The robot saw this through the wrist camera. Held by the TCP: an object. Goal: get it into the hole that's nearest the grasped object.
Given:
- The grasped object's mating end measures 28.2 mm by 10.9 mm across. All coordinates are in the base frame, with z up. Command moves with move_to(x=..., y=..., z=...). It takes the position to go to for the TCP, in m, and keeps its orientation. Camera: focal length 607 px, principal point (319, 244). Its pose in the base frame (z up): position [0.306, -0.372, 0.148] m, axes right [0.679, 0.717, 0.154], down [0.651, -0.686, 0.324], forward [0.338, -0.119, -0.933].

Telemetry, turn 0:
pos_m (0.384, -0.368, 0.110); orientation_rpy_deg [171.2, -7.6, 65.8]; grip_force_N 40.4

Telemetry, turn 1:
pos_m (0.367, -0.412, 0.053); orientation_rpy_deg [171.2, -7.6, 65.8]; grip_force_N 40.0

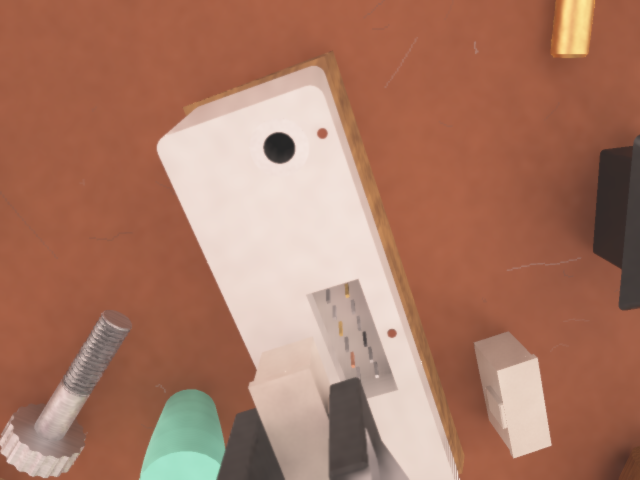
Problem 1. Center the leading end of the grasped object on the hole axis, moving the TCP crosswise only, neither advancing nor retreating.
move_to(x=0.366, y=-0.399, z=0.055)

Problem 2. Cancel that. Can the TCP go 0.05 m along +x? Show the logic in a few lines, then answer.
Now at (0.367, -0.412, 0.053)
Move by (0.050, 0.000, 0.000)
x: 0.367 + 0.050 = 0.417
y: -0.412 + 0.000 = -0.412
z: 0.053 + 0.000 = 0.053
Answer: move_to(x=0.417, y=-0.412, z=0.053)

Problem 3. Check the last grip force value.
40.0 N

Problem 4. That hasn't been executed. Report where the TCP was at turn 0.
(0.384, -0.368, 0.110)

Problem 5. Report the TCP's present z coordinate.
0.053
